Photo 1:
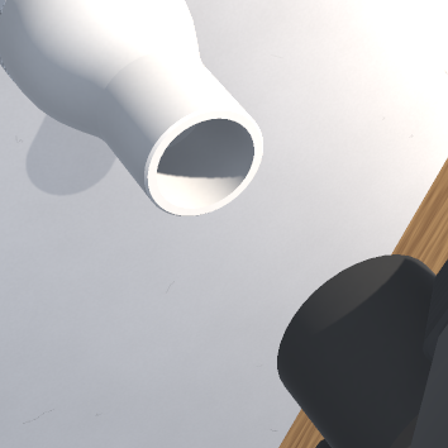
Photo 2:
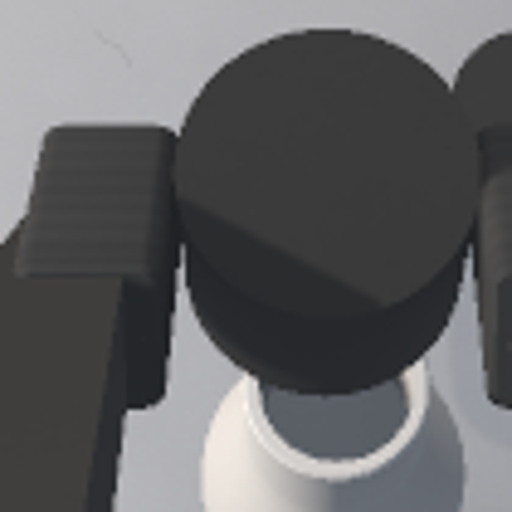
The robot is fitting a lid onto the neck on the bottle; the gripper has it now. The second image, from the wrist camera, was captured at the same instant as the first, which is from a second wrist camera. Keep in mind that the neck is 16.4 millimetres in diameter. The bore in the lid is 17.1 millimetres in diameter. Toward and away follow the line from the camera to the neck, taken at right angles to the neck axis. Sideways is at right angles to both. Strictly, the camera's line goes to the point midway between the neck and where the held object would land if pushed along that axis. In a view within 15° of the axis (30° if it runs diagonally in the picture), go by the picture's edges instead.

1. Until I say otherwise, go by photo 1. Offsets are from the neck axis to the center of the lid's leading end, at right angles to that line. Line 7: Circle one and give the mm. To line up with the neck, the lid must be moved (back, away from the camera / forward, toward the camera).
Back, away from the camera, 0.6 mm
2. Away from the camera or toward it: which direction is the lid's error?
Toward the camera.
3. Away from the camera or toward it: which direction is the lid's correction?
Away from the camera.
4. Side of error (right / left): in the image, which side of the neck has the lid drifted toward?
Right
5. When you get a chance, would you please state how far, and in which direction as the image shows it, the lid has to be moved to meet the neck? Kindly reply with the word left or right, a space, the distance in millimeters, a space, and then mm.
left 1.1 mm
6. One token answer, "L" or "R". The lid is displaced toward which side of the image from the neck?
R
